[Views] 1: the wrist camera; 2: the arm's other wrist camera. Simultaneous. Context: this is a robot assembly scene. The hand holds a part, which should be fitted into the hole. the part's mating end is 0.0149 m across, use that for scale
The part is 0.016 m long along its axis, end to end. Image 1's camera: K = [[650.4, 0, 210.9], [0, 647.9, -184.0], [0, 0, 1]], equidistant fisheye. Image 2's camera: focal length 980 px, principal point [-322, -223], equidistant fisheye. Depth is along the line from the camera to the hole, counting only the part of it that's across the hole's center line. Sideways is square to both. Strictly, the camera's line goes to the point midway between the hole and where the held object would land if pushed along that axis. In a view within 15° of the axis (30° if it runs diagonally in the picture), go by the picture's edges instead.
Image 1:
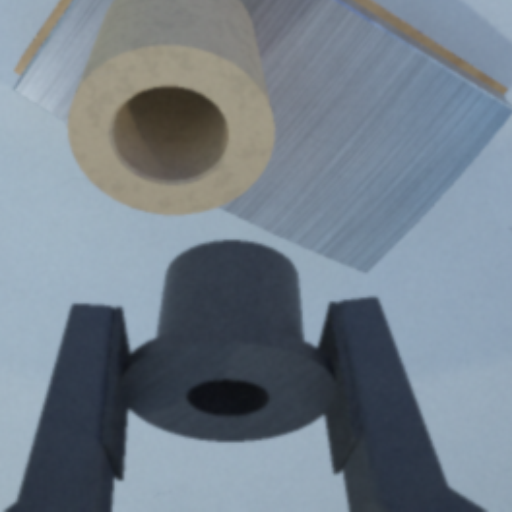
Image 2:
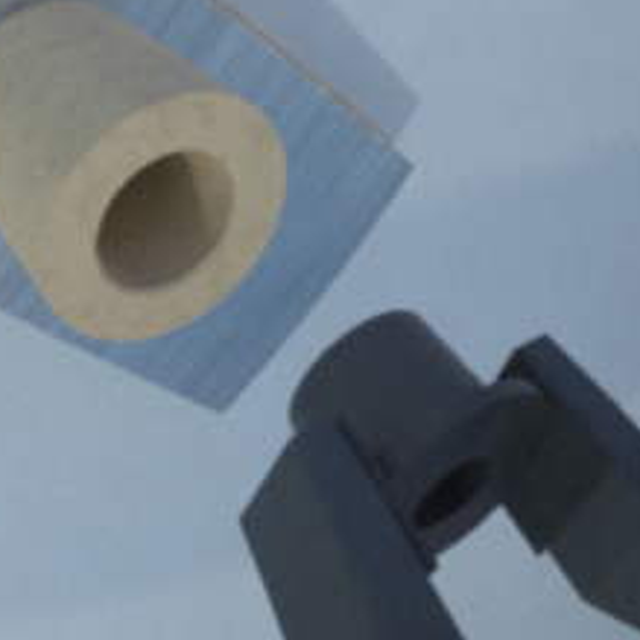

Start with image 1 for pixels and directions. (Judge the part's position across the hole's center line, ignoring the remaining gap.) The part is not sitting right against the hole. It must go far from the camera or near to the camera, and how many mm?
Near to the camera, by 4.1 mm.
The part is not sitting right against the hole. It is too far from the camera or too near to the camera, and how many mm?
Too far from the camera, by 4.1 mm.
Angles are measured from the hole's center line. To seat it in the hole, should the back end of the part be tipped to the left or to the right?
right
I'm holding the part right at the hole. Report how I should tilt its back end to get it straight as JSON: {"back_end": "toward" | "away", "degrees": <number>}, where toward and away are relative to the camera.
{"back_end": "toward", "degrees": 4}
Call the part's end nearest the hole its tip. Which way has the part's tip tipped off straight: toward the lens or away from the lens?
Toward the lens, by 4°.
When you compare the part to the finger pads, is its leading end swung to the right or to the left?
right
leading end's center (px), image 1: [231, 283]
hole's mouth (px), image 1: [170, 137]
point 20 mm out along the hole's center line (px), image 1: [164, 222]
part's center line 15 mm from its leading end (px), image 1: [228, 389]
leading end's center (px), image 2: [360, 377]
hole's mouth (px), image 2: [170, 224]
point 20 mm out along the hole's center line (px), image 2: [267, 322]
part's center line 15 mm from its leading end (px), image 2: [444, 484]
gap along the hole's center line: 26.7 mm
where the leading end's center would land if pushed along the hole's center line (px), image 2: [222, 245]
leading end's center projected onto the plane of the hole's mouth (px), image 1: [223, 159]
